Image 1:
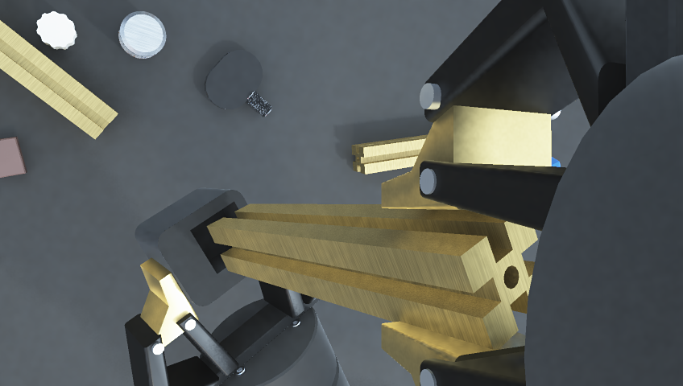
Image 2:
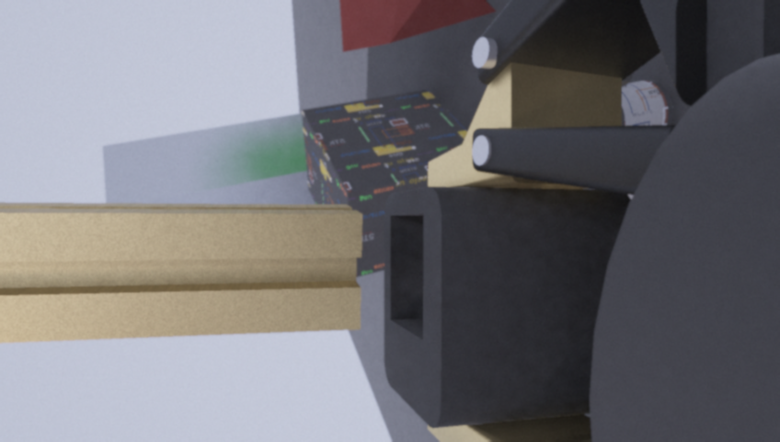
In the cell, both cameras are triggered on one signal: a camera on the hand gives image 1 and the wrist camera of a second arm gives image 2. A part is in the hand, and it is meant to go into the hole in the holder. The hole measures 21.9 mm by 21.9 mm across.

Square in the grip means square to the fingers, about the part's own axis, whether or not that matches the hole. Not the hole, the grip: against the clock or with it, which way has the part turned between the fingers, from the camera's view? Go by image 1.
against
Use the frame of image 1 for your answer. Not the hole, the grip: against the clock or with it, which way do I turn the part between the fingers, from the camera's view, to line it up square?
with
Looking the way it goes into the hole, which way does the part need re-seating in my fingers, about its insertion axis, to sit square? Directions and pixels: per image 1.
Clockwise
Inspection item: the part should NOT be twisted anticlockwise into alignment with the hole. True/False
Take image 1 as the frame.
False
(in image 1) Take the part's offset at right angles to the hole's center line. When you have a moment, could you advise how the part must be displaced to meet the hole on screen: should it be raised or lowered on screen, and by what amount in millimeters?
Lowered, 1.6 mm
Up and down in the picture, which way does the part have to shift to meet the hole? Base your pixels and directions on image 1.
Down
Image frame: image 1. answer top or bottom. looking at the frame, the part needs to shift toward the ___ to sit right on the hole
bottom
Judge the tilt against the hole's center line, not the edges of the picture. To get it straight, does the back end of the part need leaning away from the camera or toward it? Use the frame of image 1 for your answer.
Away from the camera
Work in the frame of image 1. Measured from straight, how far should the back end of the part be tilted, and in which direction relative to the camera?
2.4°, away from the camera
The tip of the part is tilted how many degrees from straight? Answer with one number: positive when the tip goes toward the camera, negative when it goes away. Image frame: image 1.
-2.4°
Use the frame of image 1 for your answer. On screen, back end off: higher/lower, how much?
Higher, 2.1°
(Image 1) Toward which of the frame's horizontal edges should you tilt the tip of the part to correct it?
Toward the top edge
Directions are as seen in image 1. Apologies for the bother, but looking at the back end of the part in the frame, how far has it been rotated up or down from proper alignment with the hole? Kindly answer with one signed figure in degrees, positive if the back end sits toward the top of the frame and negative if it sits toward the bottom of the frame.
+2.1°
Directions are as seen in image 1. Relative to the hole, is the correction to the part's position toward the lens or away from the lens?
Toward the lens
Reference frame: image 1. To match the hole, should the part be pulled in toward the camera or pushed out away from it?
Pulled in
